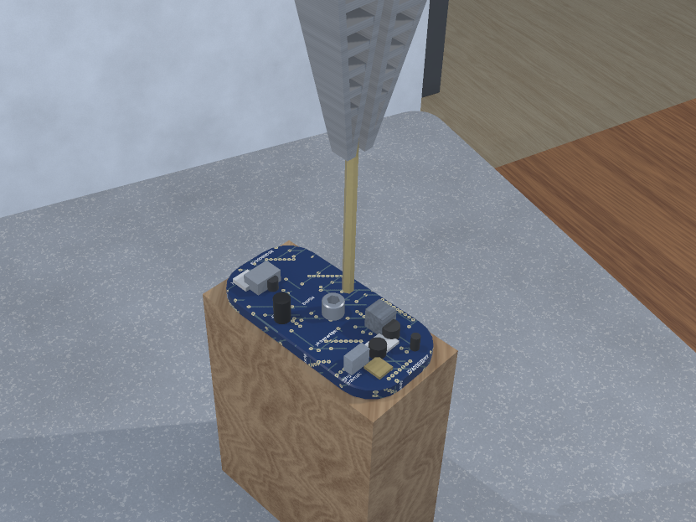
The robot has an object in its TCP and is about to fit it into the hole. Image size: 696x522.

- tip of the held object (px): [347, 290]
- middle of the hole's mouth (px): [333, 299]
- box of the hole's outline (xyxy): [326, 295, 339, 304]
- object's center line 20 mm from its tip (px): [349, 242]
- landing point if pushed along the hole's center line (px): [347, 296]
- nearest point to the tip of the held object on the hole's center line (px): [333, 293]
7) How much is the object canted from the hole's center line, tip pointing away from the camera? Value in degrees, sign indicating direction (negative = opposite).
0
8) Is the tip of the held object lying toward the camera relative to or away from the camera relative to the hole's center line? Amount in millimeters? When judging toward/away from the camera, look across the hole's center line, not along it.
away, 1.9 mm
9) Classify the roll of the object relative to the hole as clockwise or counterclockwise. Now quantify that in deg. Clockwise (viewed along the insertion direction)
Hard to tell from this view: probably between 22° clockwise and 7° counterclockwise. A closer look or another angle would help.
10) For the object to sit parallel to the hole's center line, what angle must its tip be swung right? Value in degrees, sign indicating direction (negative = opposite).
0
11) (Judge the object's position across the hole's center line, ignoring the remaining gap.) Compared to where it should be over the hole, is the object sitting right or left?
right
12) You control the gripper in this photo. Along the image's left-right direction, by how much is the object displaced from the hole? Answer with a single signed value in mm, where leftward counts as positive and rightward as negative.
-4.6 mm
